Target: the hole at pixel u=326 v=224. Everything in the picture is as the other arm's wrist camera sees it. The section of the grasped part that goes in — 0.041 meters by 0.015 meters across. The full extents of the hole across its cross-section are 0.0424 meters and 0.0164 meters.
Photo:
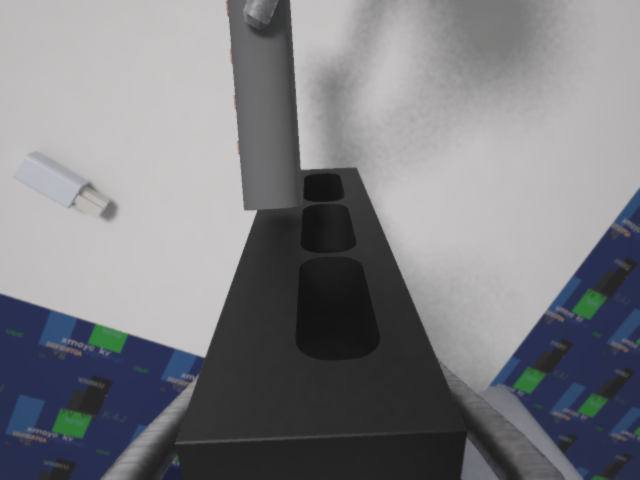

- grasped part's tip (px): [276, 207]
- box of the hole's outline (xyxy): [300, 203, 356, 253]
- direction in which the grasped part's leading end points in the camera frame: [0.06, 0.99, 0.11]
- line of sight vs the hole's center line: 68°
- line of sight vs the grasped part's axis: 89°
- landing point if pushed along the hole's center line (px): [279, 232]
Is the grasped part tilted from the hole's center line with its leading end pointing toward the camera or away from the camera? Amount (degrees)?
toward, 18°
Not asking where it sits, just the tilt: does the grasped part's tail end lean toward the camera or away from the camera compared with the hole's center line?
away
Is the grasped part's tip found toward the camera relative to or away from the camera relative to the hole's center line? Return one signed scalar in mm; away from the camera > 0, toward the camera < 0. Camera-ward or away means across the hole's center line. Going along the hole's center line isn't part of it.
-4.0
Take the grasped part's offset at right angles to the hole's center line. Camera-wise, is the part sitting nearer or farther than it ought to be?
nearer
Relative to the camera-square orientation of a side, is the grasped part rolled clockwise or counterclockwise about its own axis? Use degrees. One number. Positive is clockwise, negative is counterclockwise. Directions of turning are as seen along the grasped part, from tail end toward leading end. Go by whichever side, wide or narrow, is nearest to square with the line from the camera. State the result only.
6
